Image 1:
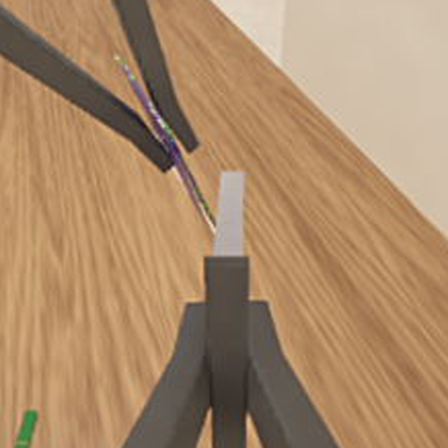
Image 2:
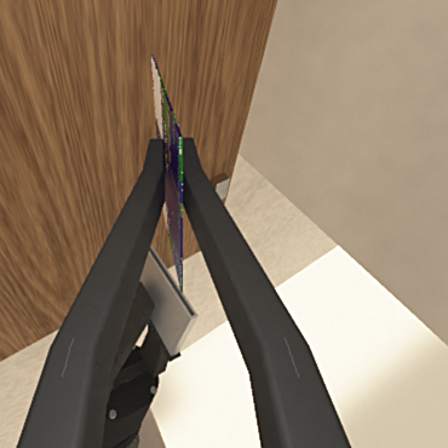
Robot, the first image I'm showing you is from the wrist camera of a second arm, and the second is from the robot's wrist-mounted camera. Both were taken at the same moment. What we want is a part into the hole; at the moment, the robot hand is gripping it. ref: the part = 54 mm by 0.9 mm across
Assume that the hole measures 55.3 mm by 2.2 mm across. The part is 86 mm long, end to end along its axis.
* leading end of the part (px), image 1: (209, 214)
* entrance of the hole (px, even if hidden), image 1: (233, 278)
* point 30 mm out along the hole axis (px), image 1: (235, 219)
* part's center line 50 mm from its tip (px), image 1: (169, 151)
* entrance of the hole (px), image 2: (165, 272)
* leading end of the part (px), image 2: (170, 241)
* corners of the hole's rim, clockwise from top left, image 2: (140, 237), (143, 236), (194, 314), (191, 315)
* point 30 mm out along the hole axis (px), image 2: (180, 234)
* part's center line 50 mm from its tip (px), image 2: (167, 168)
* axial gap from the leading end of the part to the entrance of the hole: 29 mm
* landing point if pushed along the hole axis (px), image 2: (155, 279)
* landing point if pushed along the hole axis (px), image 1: (203, 271)

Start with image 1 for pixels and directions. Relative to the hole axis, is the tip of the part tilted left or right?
right

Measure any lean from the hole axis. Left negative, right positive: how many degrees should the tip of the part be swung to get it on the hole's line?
-20.1°

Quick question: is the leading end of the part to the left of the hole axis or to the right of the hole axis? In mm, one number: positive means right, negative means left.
-8

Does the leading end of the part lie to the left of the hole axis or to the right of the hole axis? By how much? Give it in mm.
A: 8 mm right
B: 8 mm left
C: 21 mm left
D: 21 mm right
B

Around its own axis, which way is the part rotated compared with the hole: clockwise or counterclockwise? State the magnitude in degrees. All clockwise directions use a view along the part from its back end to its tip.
clockwise, 21.3 degrees

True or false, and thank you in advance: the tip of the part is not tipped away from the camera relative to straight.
True

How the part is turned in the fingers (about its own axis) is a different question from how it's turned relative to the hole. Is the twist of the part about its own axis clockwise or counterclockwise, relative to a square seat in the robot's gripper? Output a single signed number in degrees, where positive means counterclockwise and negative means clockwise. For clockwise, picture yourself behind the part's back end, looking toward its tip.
+9.7
